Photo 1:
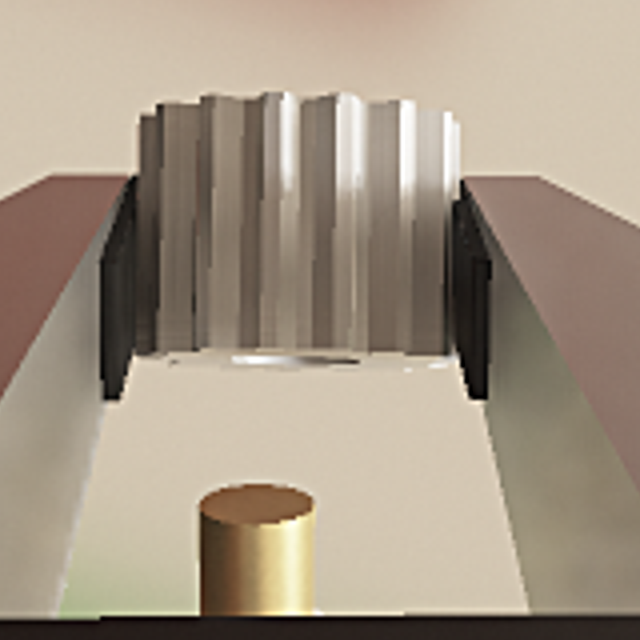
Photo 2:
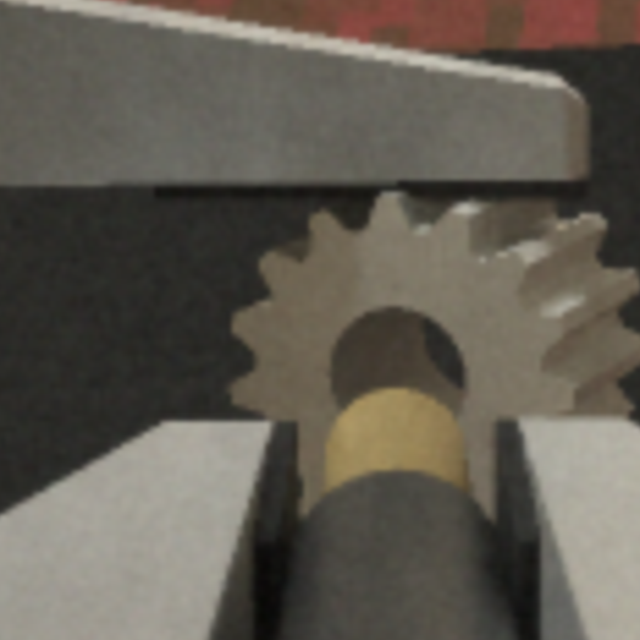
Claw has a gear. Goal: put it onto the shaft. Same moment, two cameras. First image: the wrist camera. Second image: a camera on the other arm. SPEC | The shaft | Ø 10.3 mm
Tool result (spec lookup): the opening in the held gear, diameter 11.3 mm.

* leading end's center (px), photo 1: x=295, y=360
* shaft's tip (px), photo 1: x=256, y=504
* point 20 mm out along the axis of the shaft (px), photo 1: x=256, y=284
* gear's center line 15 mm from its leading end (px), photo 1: x=299, y=190
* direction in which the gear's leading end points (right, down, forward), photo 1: [-0.01, 0.99, -0.15]
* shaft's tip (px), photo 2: x=396, y=457
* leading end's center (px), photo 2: x=397, y=378
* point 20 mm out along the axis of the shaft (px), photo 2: x=395, y=404
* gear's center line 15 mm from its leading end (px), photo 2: x=462, y=343
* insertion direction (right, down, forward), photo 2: [0.04, 0.21, -0.98]
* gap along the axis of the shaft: 13.1 mm
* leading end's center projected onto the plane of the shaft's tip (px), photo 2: x=397, y=411
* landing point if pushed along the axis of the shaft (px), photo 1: x=295, y=503
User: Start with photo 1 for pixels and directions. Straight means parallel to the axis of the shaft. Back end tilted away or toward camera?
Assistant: away
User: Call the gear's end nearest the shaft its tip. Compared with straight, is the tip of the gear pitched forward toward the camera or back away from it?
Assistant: The tip is pitched forward toward the camera.
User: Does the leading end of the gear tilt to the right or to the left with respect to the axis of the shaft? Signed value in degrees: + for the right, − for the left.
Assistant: -1
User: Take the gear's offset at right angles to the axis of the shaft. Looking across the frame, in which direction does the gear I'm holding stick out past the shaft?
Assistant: To the right.
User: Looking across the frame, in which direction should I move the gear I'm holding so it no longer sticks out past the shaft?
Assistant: To the left.
